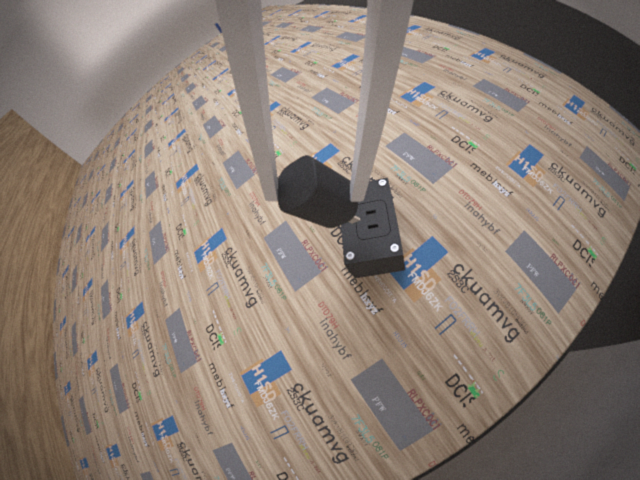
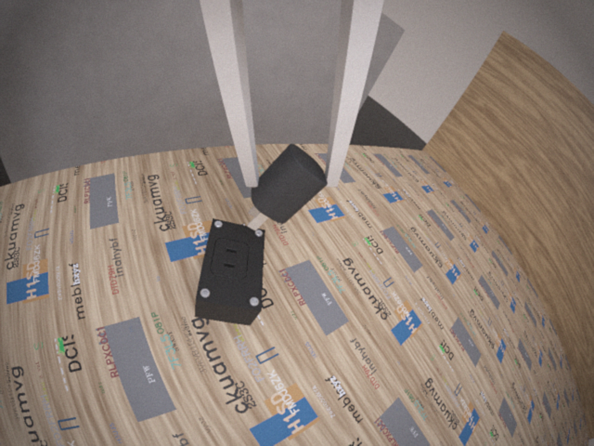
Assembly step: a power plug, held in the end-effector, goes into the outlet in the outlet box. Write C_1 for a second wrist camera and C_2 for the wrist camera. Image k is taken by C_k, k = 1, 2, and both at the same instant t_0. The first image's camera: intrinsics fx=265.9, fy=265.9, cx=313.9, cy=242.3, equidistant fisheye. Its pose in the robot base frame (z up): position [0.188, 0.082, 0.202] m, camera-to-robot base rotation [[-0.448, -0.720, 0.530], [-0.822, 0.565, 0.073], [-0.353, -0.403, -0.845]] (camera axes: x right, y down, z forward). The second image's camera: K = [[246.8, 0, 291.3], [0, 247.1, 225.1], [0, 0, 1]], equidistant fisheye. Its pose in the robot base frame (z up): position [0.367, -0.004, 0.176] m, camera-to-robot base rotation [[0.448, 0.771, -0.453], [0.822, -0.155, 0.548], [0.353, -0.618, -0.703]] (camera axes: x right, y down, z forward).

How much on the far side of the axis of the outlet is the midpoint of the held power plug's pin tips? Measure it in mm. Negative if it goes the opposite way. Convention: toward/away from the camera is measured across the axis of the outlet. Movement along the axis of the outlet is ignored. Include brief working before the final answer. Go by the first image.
The first image: lower end at [354, 212], outlet at [371, 219]
The second image: lower end at [251, 221], outlet at [230, 257]
Let g be the gap along the axis, d the offset away from the first image's camera, and s the offset to the right in the first image
s ≈ -9.4 mm
In the first image it looks 8.0 mm out along the axis: 0.51 g + 0.86 d + 0.04 s = 8.0
In the second image it looks 26.6 mm out along the axis: 0.54 g - 0.79 d - 0.28 s = 26.6
Solving: g = 31.4 mm, d = -8.9 mm
So: -8.9
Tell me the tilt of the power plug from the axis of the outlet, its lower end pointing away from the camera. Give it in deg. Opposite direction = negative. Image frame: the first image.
+3
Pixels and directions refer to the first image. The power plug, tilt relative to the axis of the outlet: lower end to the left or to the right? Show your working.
Lower end at [354, 212]
50 mm back along its center line: [300, 185]
If it were straight, that would be at [331, 162]
The difference has a component of 38.1 px to the left
At about 1.97 px/mm, that's 38.1 / 1.97 = 19.3 mm
Its rear end leans asin(19.3 / 50) = 23° that way, so its lower end points to the right
So: Right
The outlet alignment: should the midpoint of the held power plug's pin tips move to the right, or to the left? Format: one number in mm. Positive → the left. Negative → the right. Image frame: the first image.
-9.4
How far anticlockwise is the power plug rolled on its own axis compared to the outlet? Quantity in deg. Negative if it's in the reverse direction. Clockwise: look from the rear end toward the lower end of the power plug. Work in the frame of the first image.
0
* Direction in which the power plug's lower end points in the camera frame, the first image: [0.67, 0.19, 0.72]
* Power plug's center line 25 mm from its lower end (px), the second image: [275, 196]
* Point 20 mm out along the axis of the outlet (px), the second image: [235, 242]
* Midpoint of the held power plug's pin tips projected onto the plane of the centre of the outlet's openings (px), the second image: [241, 247]
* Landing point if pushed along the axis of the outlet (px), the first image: [364, 233]
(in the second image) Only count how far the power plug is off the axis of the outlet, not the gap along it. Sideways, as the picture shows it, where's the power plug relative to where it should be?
Too far right
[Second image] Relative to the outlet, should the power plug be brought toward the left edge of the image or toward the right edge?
It should be brought toward the left edge.
